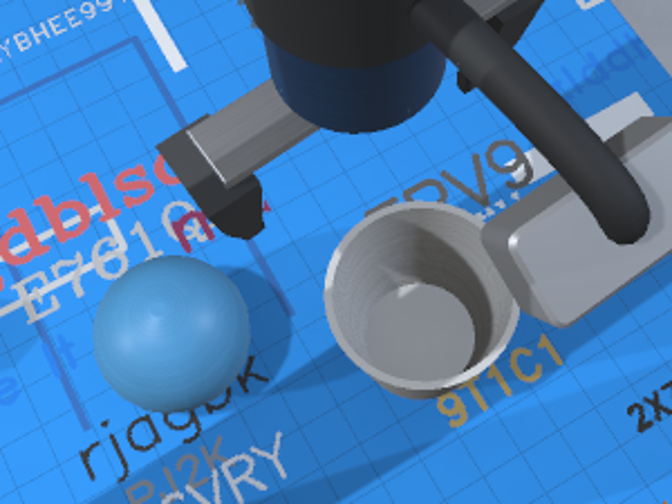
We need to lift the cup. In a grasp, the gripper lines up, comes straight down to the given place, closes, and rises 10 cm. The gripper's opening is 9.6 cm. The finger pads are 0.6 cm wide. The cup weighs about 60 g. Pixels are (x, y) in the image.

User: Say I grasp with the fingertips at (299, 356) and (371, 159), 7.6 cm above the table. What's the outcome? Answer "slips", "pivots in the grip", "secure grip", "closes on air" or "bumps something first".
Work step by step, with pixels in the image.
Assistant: Way in: clear.
Between the pads: nothing. They close 0.5 cm short of it.
Answer: closes on air
